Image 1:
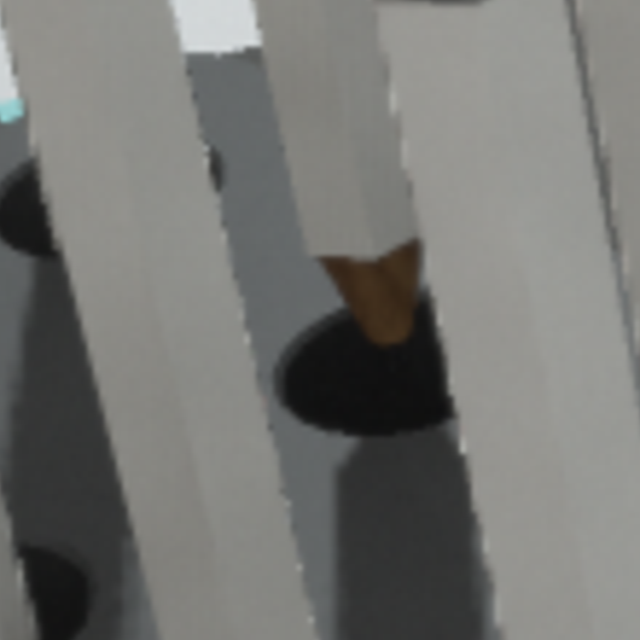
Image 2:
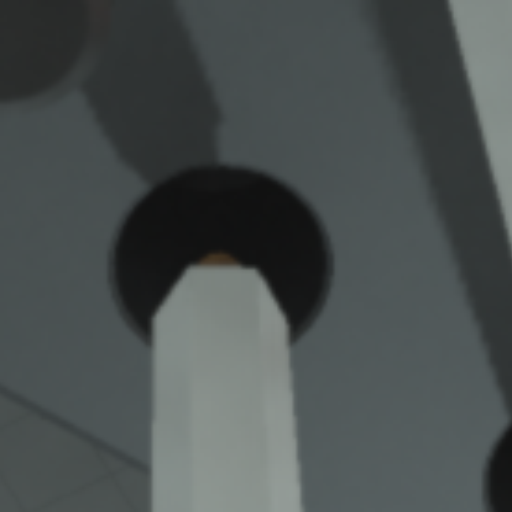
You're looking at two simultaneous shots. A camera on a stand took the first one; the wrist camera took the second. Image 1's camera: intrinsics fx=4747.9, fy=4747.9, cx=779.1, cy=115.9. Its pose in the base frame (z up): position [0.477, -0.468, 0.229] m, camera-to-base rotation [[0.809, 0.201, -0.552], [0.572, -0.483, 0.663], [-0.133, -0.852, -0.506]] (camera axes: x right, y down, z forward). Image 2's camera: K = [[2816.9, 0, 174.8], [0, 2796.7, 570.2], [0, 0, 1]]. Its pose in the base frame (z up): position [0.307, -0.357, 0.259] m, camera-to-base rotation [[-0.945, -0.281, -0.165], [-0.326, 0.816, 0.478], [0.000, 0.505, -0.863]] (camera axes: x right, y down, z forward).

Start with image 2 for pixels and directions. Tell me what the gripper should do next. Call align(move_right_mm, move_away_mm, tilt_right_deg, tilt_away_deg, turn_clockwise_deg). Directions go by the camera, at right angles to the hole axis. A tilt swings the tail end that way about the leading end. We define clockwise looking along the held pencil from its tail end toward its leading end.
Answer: align(0.1, 1.2, 0, 0, 0)
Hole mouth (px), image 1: (401, 360)
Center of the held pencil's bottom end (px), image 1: (397, 368)
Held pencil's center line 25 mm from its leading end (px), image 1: (332, 64)
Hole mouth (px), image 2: (220, 267)
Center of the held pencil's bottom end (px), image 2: (218, 255)
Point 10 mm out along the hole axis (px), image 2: (222, 320)
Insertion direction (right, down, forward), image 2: [0.00, -0.51, 0.86]
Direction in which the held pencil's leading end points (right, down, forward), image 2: [0.00, -0.50, 0.86]
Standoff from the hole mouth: 0.2 mm
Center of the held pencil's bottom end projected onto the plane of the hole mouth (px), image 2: (218, 254)
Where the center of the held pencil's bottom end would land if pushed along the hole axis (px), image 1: (397, 370)
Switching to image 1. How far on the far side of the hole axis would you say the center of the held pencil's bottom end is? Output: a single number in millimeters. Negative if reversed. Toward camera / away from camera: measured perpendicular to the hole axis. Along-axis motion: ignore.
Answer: -1.2
